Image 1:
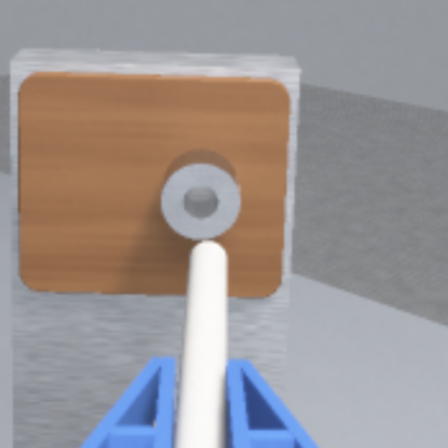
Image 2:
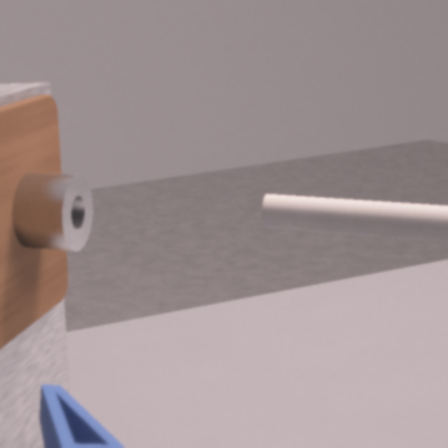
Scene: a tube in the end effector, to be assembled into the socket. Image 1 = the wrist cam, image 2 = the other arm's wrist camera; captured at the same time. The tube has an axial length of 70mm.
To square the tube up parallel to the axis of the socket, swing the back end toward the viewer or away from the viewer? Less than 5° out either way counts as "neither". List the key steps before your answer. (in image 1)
Tip at (208, 258)
50 mm back along its center line: (201, 401)
If it were straight, that would be at (211, 394)
The difference has a component of 7.0 px away from the viewer
At about 6.83 px/mm, that's 7.0 / 6.83 = 1.0 mm
Its back end leans asin(1.0 / 50) = 1° that way, so its tip points toward the viewer
Answer: neither
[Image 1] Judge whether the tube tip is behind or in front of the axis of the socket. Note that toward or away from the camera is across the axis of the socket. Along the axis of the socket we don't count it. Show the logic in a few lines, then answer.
Image 1: tip at (208, 258), socket at (200, 201)
Image 2: tip at (266, 210), socket at (78, 212)
Let g be the gap along the axis, d the offset away from image 1's camera, and s the offset to the right in image 1
s ≈ 1.3 mm
In image 1 it looks 10.3 mm out along the axis: 0.31 g + 0.95 d - 0.01 s = 10.3
In image 2 it looks 37.3 mm out along the axis: 0.92 g + 0.12 d + 0.37 s = 37.3
Solving: g = 40.3 mm, d = -2.3 mm
Answer: in front
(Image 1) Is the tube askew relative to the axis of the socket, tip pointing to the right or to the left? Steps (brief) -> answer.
Tip at (208, 258)
50 mm back along its center line: (201, 401)
If it were straight, that would be at (211, 394)
The difference has a component of 10.5 px to the left
At about 7.42 px/mm, that's 10.5 / 7.42 = 1.4 mm
Its back end leans asin(1.4 / 50) = 2° that way, so its tip points to the right
Answer: right
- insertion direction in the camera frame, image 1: [0.01, -0.20, 0.98]
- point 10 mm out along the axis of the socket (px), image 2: (120, 215)
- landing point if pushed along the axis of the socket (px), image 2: (79, 201)
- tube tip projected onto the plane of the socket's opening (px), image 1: (206, 192)
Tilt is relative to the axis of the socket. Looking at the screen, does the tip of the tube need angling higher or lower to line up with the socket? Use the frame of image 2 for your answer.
Lower
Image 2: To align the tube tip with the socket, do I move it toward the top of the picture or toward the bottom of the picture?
down
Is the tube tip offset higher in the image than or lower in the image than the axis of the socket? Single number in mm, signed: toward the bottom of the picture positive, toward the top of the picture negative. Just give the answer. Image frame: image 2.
-2.5
